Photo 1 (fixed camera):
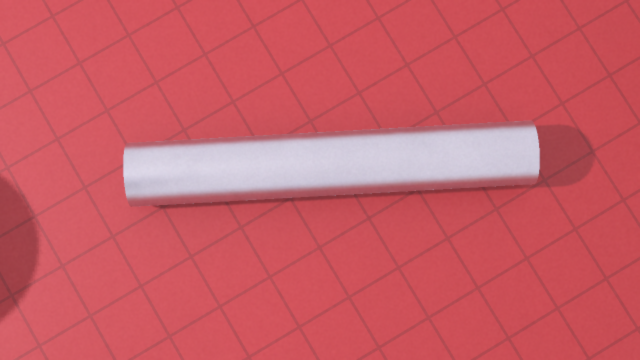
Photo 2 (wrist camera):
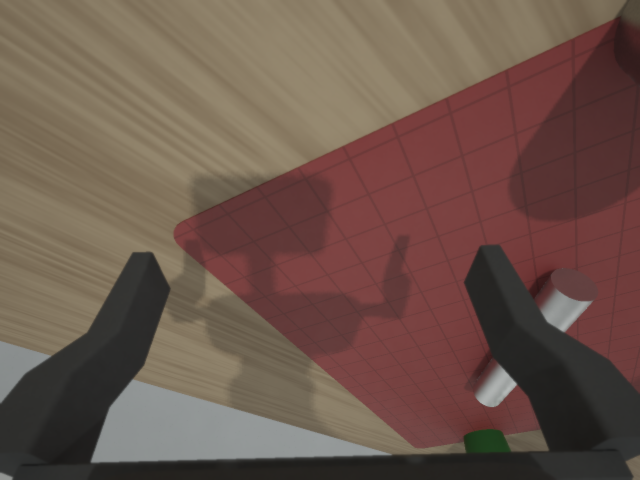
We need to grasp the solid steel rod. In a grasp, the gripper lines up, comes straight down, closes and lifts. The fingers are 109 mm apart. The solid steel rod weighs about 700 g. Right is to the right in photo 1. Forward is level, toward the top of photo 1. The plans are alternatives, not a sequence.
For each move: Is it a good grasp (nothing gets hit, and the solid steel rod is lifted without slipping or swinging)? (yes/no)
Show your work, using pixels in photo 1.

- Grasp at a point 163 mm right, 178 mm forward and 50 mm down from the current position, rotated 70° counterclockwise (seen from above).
Open fingertips: (224, 105) and (481, 178)
Their height above the table: 16 mm
Way in: a finger hits the solid steel rod at (493, 151).
Answer: no

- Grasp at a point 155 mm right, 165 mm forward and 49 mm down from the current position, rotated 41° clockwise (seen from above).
Open fingertips: (251, 278) and (414, 68)
Their height above the table: 16 mm
Way in: clear.
The fingers overlap it by 10 mm from their tips.
They meet a corner or a slope.
That's too steep for friction to hold.
Answer: no
